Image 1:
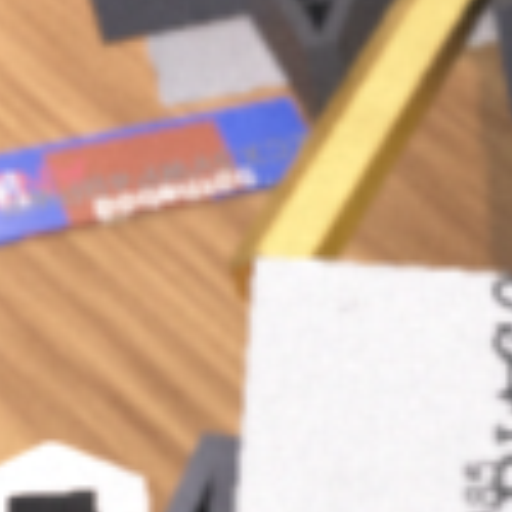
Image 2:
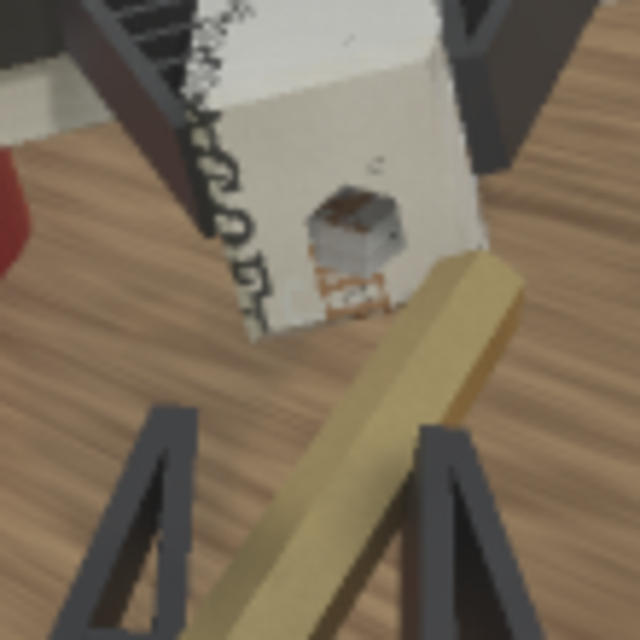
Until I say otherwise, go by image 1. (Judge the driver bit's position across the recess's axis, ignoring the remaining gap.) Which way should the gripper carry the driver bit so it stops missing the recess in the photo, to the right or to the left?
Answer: It should carry it to the right.

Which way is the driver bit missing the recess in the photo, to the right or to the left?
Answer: It's missing it to the left.

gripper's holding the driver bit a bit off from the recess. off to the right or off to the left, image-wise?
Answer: to the left

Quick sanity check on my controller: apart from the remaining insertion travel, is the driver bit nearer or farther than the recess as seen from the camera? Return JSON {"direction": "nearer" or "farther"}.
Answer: {"direction": "farther"}

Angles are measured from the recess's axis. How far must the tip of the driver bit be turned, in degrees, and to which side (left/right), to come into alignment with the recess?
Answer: 22 degrees, right

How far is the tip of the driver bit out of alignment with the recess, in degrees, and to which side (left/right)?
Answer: 22 degrees, left

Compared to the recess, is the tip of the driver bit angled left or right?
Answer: Left.

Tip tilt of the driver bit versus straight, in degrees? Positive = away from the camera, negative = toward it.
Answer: -2°
